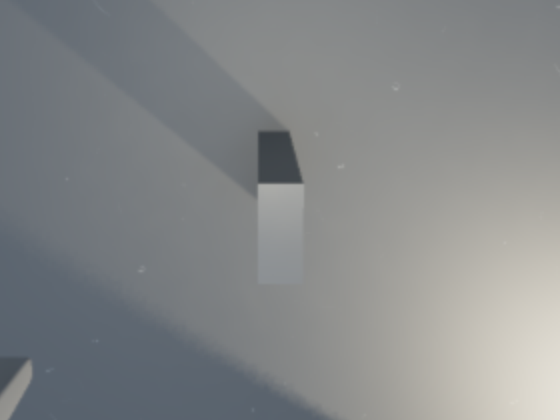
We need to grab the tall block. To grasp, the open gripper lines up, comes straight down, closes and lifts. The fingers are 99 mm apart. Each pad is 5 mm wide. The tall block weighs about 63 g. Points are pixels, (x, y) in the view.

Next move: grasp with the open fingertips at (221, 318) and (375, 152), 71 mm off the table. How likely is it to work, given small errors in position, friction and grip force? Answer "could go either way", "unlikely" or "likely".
unlikely
